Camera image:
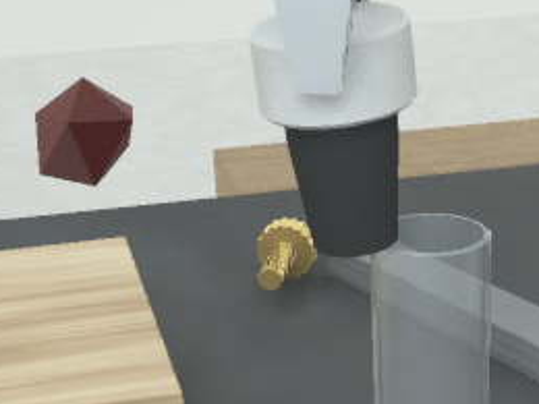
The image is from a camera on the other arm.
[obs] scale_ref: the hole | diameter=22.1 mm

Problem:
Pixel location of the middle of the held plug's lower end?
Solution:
(355, 240)

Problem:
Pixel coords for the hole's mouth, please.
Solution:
(430, 233)

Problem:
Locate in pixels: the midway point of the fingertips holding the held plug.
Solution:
(330, 67)

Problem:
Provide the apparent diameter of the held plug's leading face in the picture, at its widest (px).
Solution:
85 px

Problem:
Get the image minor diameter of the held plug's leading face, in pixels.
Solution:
32 px

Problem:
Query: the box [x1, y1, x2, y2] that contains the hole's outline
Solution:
[376, 215, 484, 252]

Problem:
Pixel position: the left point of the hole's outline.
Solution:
(376, 234)

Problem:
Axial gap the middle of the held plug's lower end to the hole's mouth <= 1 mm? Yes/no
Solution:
yes

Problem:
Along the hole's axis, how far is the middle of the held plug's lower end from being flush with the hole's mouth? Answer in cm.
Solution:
0.1 cm

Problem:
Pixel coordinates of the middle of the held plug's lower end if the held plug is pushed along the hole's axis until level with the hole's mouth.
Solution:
(355, 244)

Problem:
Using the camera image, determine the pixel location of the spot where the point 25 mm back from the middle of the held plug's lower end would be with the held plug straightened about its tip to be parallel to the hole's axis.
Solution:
(351, 118)

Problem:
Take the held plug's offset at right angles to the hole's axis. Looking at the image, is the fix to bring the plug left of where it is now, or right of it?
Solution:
The fix is to bring it right.

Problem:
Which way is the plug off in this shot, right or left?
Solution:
It's off to the left.

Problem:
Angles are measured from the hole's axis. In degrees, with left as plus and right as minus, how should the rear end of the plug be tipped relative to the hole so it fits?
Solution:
-5°

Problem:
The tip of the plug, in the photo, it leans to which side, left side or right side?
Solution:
right

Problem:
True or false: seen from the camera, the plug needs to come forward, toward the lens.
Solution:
False

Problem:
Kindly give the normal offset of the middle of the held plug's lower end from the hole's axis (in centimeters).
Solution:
1.6 cm
